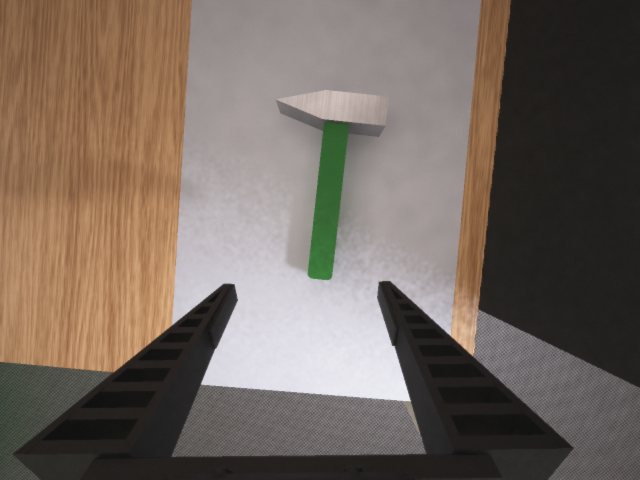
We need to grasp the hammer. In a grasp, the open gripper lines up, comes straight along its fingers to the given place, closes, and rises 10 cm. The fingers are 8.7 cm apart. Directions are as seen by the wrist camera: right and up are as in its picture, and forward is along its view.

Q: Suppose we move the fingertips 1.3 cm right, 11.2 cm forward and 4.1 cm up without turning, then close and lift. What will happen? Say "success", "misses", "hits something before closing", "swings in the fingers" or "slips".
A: swings in the fingers

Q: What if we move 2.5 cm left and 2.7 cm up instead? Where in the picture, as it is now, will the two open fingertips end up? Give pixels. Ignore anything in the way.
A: [195, 247] and [336, 245]

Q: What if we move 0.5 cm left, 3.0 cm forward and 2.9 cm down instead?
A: [243, 322] and [362, 320]

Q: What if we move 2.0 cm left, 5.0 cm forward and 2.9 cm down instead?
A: [232, 314] and [338, 312]

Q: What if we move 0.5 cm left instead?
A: [227, 291] and [368, 289]

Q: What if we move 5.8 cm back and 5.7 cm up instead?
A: [185, 174] and [413, 169]

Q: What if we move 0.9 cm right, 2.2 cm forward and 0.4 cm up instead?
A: [259, 280] and [383, 278]

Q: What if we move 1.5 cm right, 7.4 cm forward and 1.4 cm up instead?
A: [280, 259] and [375, 257]

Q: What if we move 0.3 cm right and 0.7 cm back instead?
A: [237, 294] and [384, 291]
